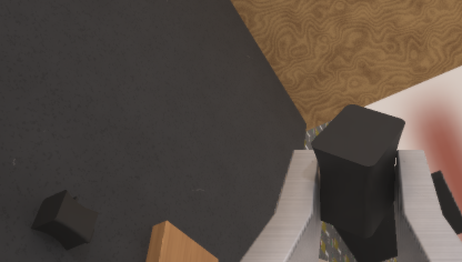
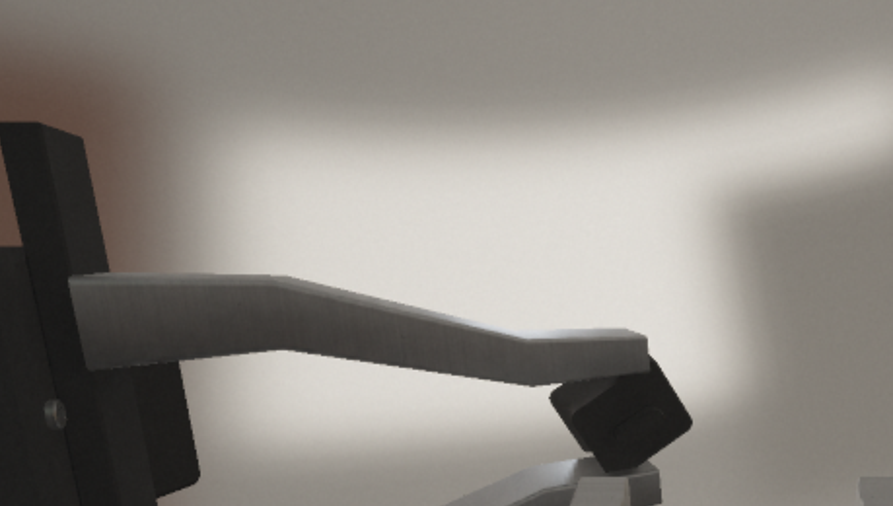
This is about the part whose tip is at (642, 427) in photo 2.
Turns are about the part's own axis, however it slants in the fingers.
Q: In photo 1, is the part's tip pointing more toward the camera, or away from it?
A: away
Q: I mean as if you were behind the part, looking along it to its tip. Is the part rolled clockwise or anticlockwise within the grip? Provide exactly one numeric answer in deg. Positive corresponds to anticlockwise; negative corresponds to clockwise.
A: -27
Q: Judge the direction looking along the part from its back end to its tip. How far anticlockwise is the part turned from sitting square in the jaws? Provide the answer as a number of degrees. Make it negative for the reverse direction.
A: -27
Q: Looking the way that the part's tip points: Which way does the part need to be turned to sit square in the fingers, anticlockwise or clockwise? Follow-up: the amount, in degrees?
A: 27 degrees anticlockwise
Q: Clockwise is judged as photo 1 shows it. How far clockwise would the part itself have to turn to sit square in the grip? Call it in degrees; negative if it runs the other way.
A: -27
